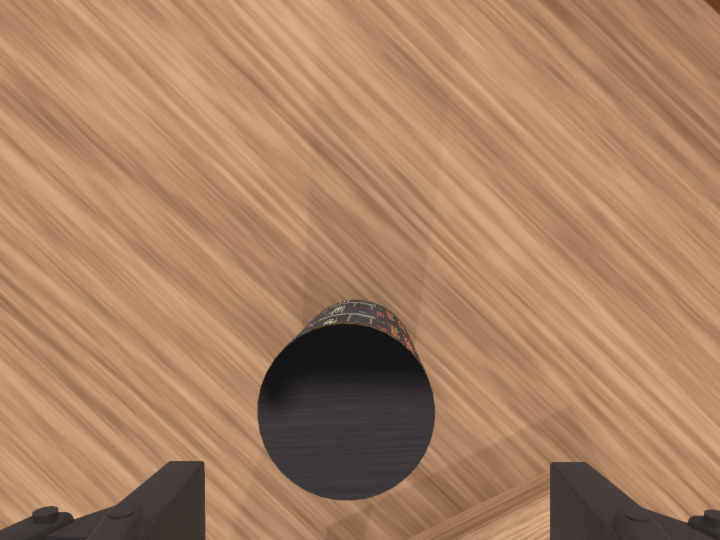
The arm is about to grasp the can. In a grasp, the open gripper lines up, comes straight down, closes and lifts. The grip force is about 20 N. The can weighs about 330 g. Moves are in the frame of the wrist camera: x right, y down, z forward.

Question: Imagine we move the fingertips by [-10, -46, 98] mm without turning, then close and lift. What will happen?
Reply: It slips out as the fingers close.

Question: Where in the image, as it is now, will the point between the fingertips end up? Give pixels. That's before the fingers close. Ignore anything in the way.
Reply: [346, 302]

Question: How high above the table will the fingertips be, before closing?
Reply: 87 mm

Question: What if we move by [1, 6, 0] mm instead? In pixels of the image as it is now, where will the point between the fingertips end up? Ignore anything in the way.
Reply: [382, 525]

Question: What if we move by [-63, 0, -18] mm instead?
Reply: [101, 534]

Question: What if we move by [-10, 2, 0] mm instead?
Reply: [337, 511]

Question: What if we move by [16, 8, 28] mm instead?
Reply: [424, 491]
